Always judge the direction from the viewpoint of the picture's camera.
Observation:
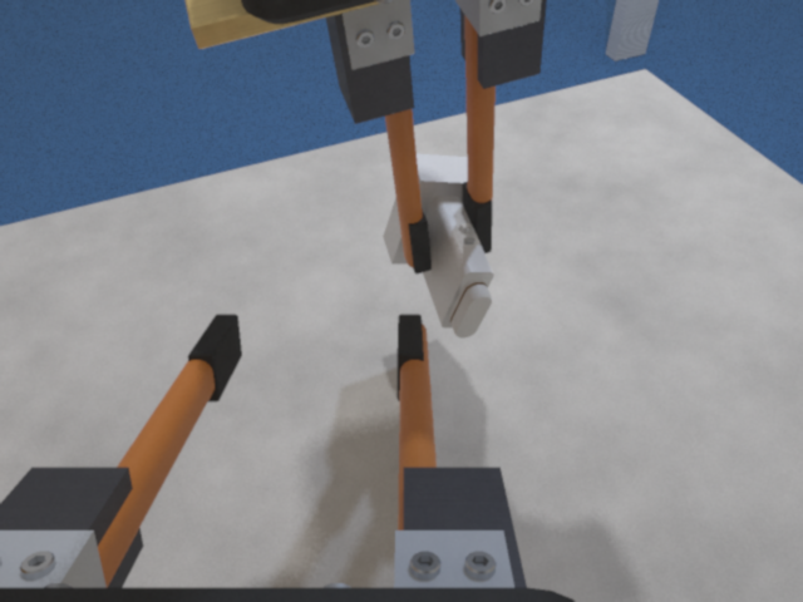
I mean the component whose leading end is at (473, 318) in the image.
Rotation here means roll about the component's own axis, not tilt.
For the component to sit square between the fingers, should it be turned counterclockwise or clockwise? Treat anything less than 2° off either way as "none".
counterclockwise
